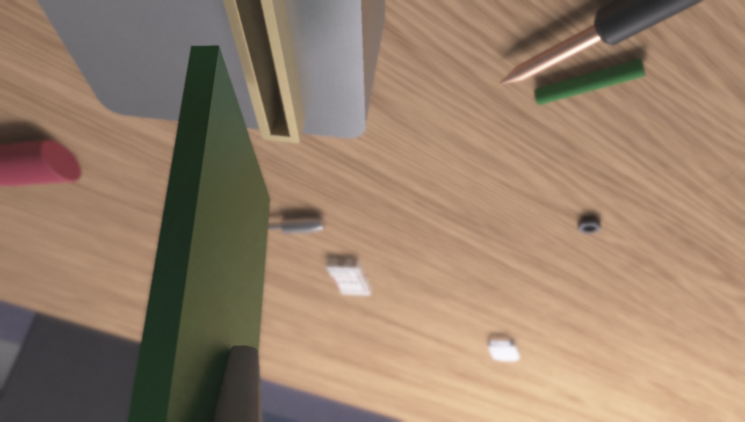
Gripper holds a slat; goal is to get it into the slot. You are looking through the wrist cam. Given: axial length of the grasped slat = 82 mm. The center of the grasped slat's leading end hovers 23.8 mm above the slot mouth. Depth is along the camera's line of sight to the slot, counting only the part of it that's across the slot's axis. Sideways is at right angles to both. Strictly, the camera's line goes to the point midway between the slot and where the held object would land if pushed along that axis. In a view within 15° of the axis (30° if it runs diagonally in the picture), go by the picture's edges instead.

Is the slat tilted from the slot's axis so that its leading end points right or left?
left
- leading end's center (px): x=238, y=136
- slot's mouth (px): x=262, y=61
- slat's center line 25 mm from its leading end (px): x=227, y=235
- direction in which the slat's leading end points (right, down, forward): [-0.01, -0.89, 0.46]
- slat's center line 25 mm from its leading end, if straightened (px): x=208, y=231
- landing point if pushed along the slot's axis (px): x=262, y=61
